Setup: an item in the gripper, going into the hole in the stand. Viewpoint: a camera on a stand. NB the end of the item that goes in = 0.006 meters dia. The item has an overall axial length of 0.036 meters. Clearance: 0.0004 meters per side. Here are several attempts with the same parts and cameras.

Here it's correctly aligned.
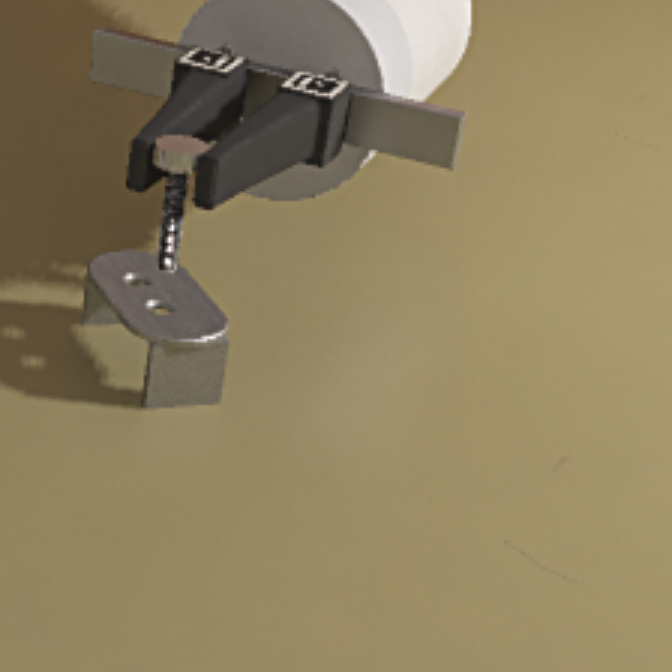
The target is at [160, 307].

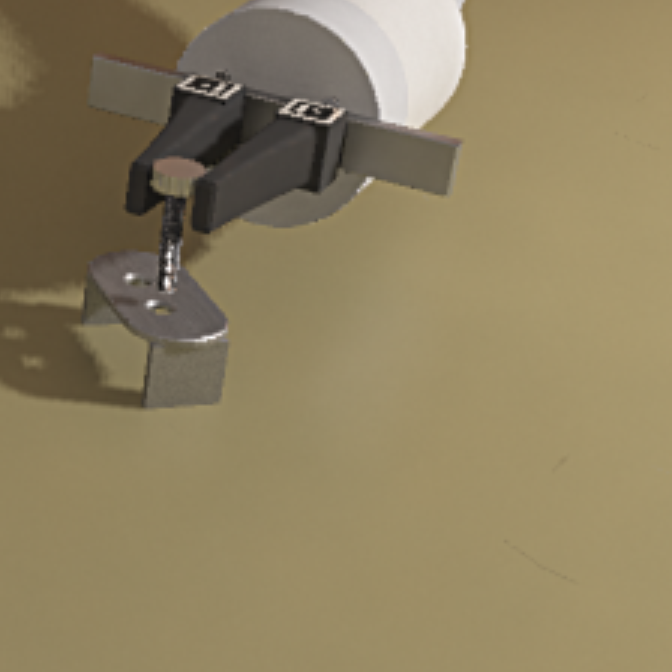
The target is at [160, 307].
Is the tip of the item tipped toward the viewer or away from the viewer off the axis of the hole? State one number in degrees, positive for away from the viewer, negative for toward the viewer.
1

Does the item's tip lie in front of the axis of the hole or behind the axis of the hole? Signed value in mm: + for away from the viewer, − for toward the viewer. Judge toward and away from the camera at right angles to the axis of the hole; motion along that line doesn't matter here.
1.5

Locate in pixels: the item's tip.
[164, 288]

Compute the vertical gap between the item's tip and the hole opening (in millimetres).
5.1

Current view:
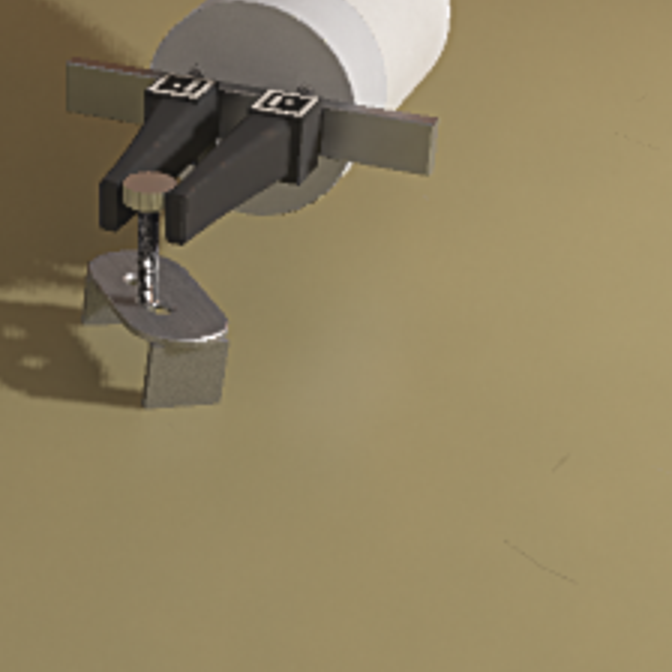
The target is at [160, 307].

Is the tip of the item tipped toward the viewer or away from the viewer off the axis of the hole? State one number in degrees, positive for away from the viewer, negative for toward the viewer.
2

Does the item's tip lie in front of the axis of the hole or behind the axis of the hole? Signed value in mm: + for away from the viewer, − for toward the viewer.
1.4

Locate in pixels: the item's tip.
[146, 302]

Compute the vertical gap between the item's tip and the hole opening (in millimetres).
0.4

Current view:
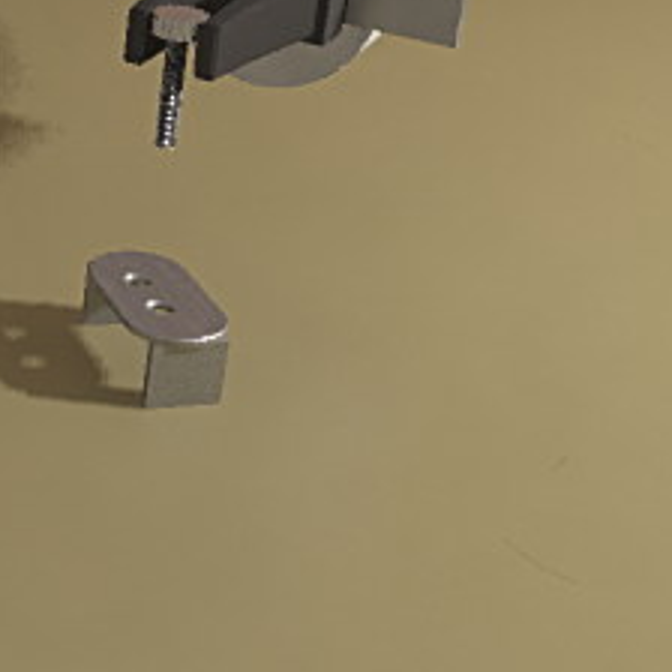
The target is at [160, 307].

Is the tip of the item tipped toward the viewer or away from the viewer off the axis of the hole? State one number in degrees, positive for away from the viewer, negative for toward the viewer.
0

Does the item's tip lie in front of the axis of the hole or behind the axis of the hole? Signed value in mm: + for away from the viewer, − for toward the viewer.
0.2

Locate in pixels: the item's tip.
[164, 145]

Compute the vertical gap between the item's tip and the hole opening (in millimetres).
46.8

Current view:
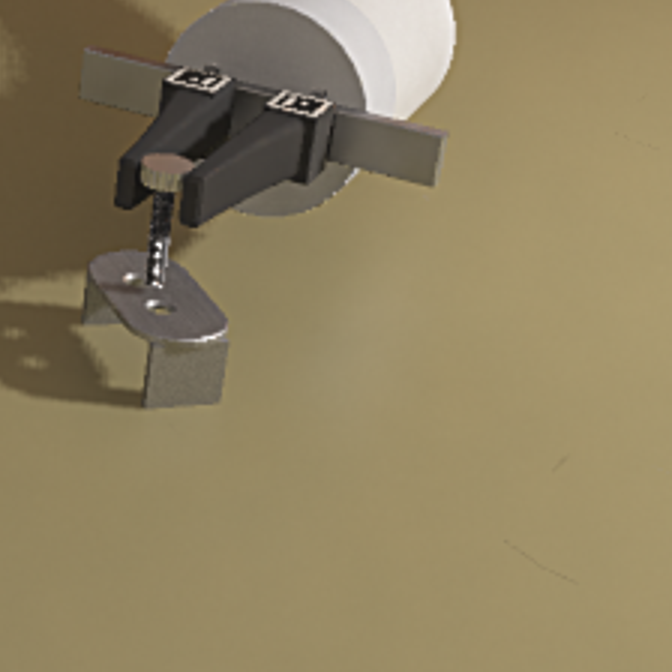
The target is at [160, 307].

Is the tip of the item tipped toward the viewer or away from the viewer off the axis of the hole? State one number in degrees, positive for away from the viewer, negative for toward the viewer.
0

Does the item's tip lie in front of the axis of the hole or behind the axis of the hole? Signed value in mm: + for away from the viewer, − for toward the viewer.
9.2

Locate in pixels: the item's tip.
[153, 283]

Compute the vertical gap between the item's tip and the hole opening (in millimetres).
2.7

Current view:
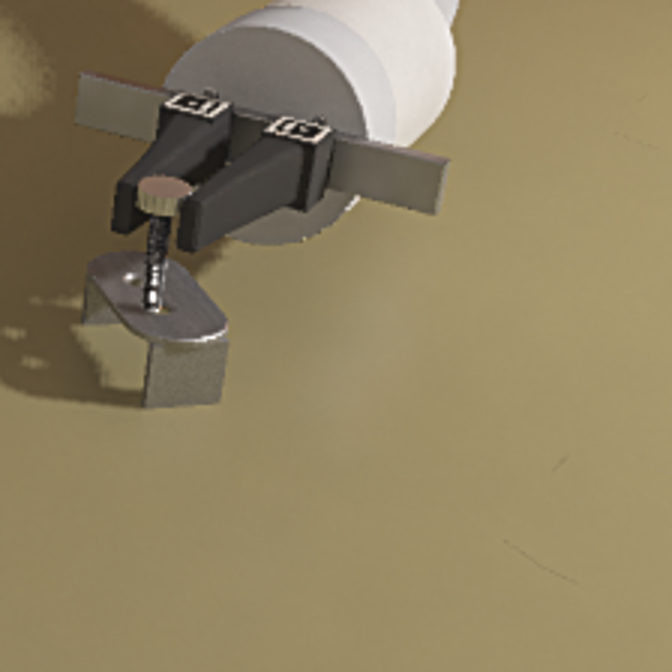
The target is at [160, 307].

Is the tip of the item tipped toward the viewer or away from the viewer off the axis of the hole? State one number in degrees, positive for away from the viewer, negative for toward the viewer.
2

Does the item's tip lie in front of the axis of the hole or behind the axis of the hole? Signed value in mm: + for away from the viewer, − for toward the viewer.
-3.1

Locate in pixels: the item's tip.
[150, 306]

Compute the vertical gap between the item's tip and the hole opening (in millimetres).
1.3

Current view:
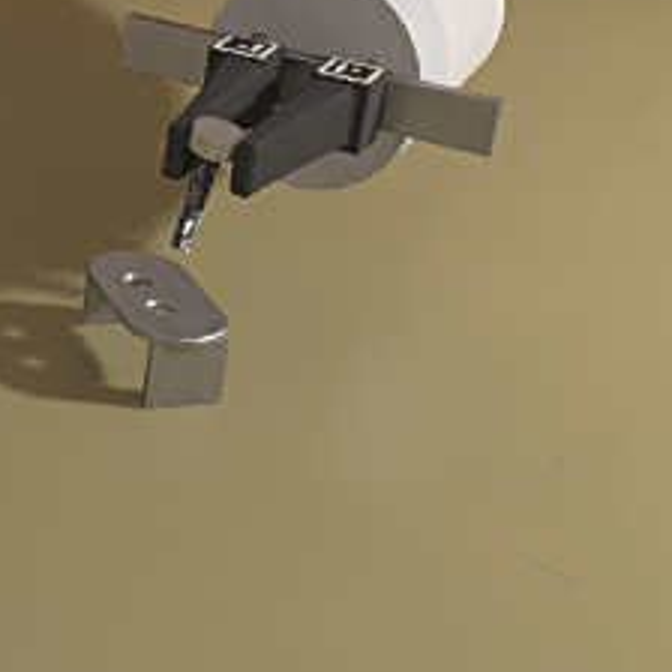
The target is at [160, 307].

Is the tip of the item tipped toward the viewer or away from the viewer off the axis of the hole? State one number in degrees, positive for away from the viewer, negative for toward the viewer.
6

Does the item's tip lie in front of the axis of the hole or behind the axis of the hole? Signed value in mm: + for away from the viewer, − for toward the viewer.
-2.7

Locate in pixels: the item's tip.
[179, 245]

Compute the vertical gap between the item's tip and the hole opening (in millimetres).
20.1

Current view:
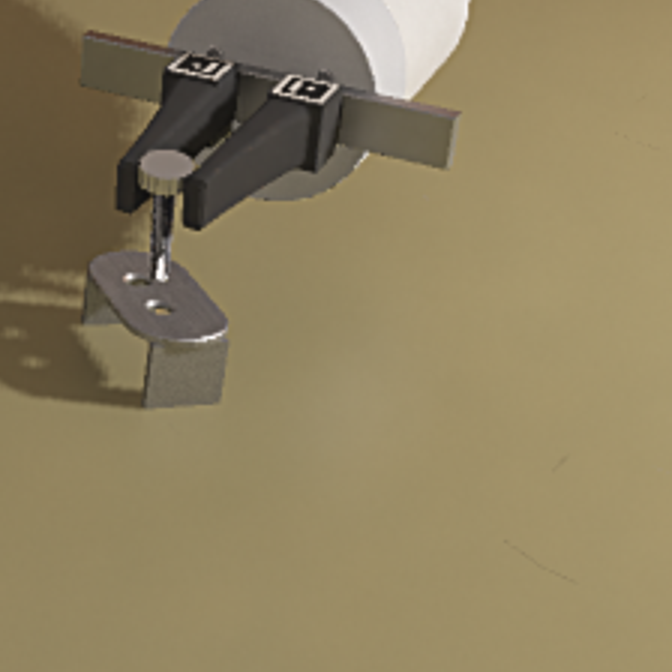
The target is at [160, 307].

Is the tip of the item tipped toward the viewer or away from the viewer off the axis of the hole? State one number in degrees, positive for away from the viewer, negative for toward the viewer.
11

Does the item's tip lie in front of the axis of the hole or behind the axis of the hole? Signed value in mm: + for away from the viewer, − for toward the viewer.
-0.4

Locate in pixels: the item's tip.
[158, 275]

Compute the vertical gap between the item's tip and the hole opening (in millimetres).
9.6
